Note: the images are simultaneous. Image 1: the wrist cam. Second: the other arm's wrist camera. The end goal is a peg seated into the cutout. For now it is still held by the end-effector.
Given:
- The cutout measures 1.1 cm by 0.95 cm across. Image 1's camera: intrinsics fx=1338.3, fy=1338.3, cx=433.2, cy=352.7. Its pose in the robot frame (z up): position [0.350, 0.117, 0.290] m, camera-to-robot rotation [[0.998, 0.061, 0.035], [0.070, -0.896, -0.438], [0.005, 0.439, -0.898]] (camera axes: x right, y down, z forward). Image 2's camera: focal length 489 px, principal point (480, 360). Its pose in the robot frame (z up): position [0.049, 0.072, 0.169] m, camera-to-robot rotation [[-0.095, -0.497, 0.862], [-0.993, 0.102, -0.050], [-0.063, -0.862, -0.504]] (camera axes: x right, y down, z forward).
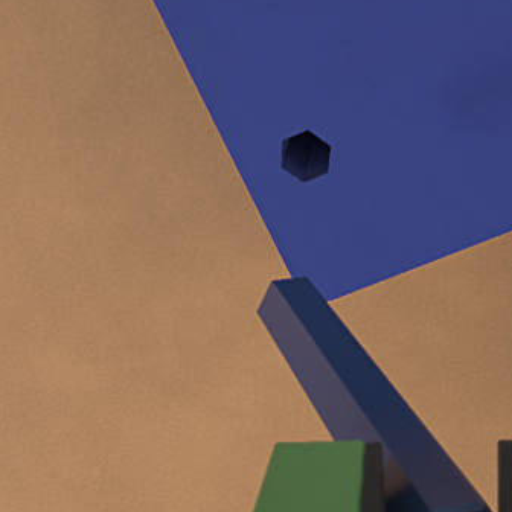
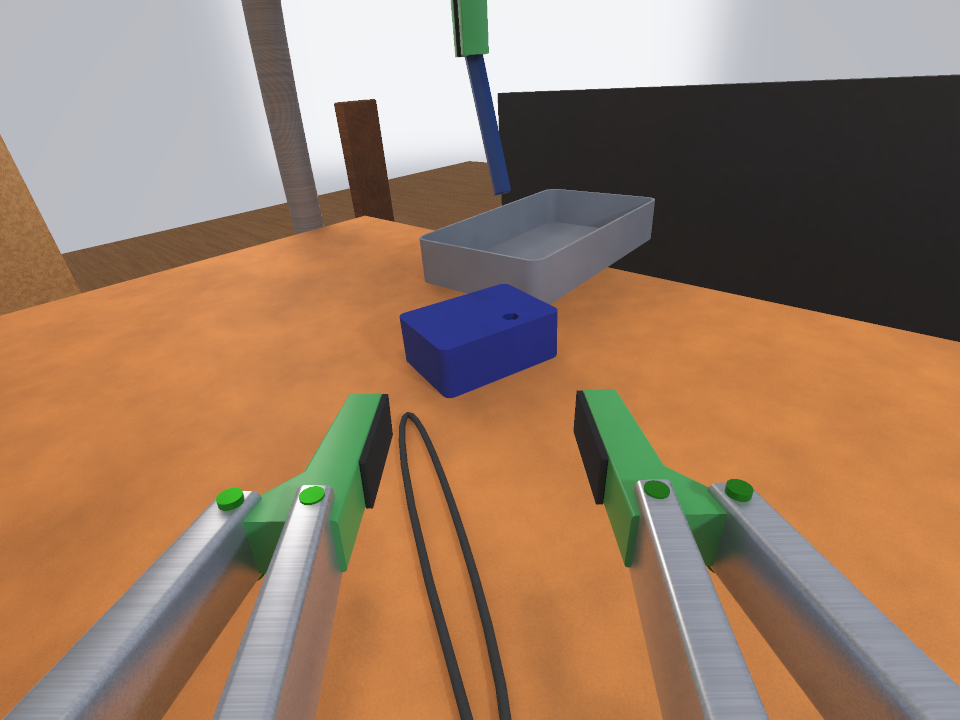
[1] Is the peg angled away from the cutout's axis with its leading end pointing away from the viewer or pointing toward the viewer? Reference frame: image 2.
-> Toward

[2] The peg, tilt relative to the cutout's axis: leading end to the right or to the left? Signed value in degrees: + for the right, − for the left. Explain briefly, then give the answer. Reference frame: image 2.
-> Leading end at (502, 193)
50 mm back along its center line: (482, 99)
If it were straight, that would be at (498, 94)
The difference has a component of 16.7 px to the left
At about 1.88 px/mm, that's 16.7 / 1.88 = 8.9 mm
Its rear end leans asin(8.9 / 50) = 10° that way, so its leading end points to the right
Answer: 10

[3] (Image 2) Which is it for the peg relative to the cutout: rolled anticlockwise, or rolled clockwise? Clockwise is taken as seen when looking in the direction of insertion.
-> Clockwise

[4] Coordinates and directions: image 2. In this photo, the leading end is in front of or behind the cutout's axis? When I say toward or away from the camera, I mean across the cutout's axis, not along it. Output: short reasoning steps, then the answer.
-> Image 2: leading end at (502, 193), cutout at (510, 316)
Image 1: leading end at (290, 306), cutout at (305, 156)
Let g be the gap along the axis, d the offset away from image 2's camera, and s the offset to the right in image 2
s ≈ -1.9 mm
In image 2 it looks 69.8 mm out along the axis: 0.9 g + 0.43 d = 69.8
In image 1 it looks 3.5 mm across the axis (right is positive): 1.0 d + 0.09 s = 3.5
Solving: g = 75.8 mm, d = 3.7 mm
Answer: Behind
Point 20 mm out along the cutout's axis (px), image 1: (296, 190)
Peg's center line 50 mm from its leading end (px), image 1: (374, 427)
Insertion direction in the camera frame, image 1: [0.00, -0.44, 0.90]
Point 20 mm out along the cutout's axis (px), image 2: (509, 287)
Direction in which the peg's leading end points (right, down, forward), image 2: [0.23, 0.94, 0.25]
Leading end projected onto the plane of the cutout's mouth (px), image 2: (507, 314)
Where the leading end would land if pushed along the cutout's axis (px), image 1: (325, 151)

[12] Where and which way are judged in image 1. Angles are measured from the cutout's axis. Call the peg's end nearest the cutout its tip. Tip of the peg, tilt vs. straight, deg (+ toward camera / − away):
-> -12°

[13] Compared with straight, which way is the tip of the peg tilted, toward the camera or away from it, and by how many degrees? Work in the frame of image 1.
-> Away from the camera, 12°

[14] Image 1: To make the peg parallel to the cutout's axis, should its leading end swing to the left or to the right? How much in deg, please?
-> Right, 14 degrees

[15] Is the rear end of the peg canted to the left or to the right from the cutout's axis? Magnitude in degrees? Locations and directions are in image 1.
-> Right, 14 degrees
